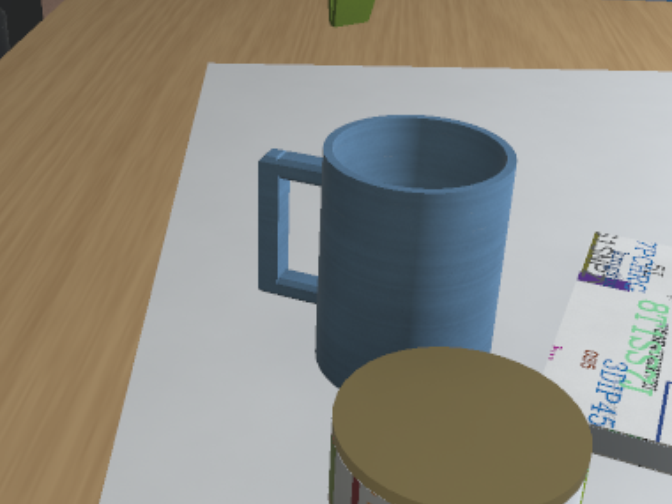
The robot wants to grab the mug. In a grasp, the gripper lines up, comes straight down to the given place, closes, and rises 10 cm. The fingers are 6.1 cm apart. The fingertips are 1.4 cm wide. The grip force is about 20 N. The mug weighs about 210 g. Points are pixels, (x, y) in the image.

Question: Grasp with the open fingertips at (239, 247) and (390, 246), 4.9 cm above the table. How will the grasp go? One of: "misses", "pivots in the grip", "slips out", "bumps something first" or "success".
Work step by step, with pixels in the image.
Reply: Way in: clear.
The fingers overlap it by 4.6 cm from their tips.
Width at the pads: 0.6 cm
Once gripped, the pads press on it about 10° from head-on.
Weight: about 210 g
Center of mass: (393, 268), 2.8 cm horizontally from the middle of where it's gripped
The pads can hold that.
Answer: success
